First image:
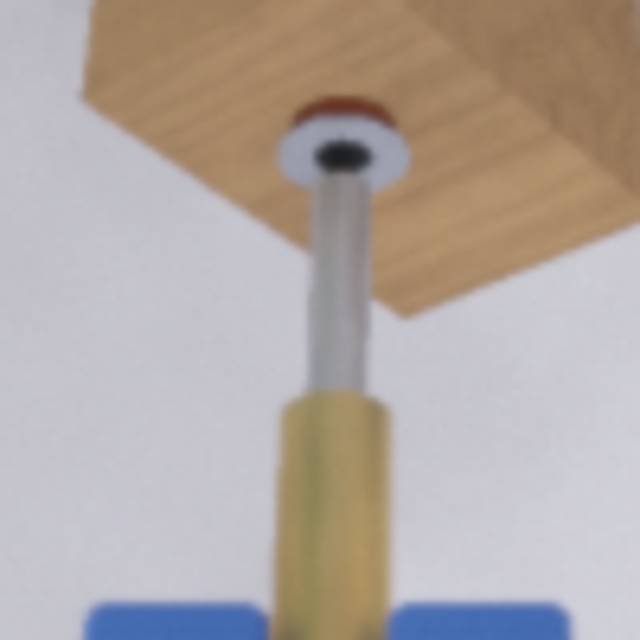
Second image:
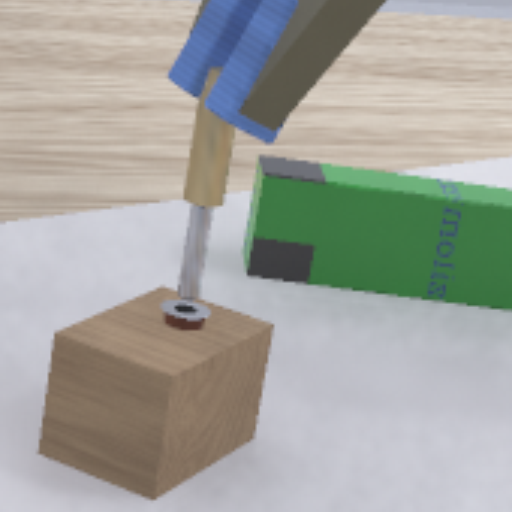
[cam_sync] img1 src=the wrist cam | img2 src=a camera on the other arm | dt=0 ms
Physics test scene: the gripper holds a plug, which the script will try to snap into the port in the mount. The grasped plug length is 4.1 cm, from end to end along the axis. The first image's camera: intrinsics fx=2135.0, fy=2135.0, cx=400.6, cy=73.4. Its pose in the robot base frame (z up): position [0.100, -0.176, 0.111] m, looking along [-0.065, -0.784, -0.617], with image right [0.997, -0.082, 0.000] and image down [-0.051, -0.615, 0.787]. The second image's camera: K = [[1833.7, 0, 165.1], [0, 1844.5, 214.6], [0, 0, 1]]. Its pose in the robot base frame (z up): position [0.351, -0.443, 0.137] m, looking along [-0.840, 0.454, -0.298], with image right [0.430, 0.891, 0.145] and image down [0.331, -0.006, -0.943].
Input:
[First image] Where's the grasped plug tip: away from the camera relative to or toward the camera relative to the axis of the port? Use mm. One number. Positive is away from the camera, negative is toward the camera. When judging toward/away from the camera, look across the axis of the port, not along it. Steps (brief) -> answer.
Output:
The first image: leading end at (342, 182), port at (343, 156)
The second image: leading end at (187, 297), port at (185, 309)
Let g be the gap along the axis, d the offset away from the first image's camera, and s the offset to the right in the first image
s ≈ 0.0 mm
In the first image it looks 1.7 mm out along the axis: 0.81 g + 0.59 d = 1.7
In the second image it looks 0.0 mm across the axis (right is positive): -0.92 d + 0.39 s = 0.0
Solving: g = 2.1 mm, d = 0.0 mm
So: 0.0
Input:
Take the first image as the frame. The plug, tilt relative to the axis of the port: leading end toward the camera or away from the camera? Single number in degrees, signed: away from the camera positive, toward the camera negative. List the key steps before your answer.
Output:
Leading end at (342, 182)
30 mm back along its center line: (331, 598)
If it were straight, that would be at (333, 599)
The difference has a component of 0.2 px toward the camera
At about 7.18 px/mm, that's 0.2 / 7.18 = 0.0 mm
Its back end leans asin(0.0 / 30) = 0° that way
So: 0
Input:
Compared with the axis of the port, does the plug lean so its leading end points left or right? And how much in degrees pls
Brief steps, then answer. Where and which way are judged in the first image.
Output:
Leading end at (342, 182)
30 mm back along its center line: (331, 598)
If it were straight, that would be at (333, 599)
The difference has a component of 1.8 px left
At about 16.97 px/mm, that's 1.8 / 16.97 = 0.1 mm
Its back end leans asin(0.1 / 30) = 0° that way
So: 0°
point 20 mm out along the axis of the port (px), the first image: (337, 416)
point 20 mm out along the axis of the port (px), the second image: (202, 201)
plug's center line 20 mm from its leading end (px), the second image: (205, 189)
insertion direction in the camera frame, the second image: [-0.15, 0.94, 0.30]
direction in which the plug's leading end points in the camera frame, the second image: [-0.14, 0.94, 0.29]
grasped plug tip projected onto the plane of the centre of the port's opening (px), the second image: (185, 309)
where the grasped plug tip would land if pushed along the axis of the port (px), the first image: (342, 156)
